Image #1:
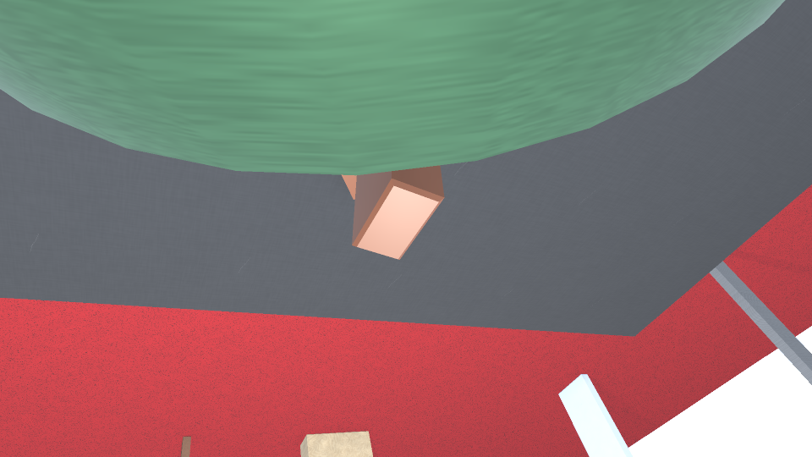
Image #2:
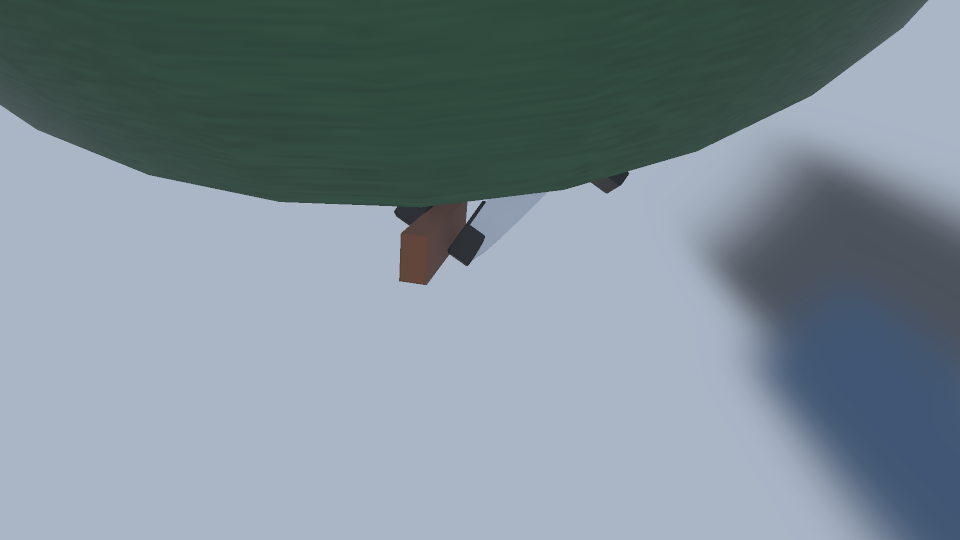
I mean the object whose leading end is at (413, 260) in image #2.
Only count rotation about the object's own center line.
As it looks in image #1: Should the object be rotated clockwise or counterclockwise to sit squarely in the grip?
counterclockwise
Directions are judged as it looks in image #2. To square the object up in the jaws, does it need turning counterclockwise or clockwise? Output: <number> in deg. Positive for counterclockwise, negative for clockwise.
-29
